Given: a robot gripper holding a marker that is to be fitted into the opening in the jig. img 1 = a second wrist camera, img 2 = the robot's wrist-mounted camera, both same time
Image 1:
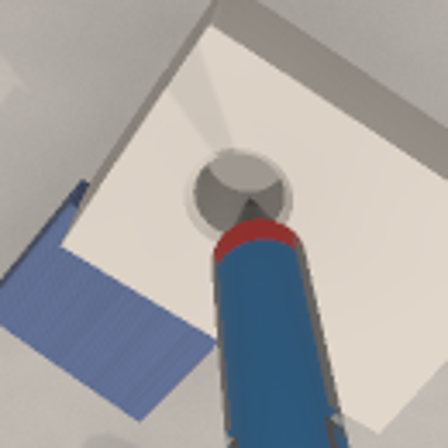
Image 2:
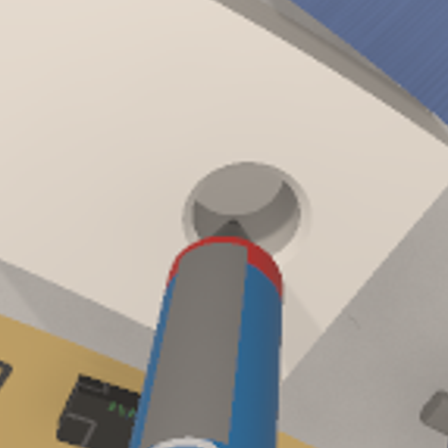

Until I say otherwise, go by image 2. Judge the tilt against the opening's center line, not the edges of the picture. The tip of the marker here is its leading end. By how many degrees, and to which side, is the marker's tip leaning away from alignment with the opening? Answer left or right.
8 degrees, right
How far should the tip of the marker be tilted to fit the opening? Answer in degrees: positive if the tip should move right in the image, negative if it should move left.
-8°
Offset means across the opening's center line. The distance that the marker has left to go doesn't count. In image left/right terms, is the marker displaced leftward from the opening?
Yes
